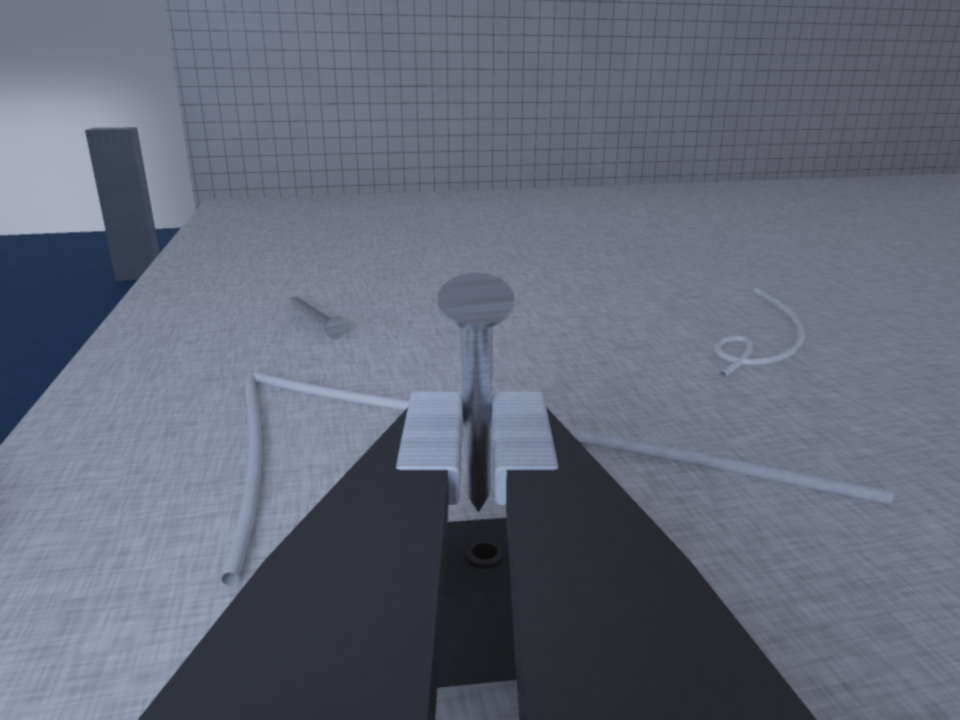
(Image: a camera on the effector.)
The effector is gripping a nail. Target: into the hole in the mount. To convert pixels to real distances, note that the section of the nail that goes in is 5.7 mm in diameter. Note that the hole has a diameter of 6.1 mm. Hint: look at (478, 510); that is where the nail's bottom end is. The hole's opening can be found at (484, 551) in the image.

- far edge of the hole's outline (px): (484, 543)
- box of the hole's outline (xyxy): [471, 543, 497, 559]
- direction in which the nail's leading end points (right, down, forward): [0.01, 0.67, 0.74]
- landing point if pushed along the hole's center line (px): (478, 532)
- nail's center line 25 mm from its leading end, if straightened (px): (478, 415)

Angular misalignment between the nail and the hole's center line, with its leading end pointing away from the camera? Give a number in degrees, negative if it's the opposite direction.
26

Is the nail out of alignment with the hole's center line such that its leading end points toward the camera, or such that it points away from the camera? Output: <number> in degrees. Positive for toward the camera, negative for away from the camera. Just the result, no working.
-26

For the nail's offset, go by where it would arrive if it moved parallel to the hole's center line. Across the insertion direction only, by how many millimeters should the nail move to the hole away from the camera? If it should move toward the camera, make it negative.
-7 mm

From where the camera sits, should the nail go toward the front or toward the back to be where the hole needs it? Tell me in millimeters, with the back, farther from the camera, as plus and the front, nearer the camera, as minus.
-7 mm
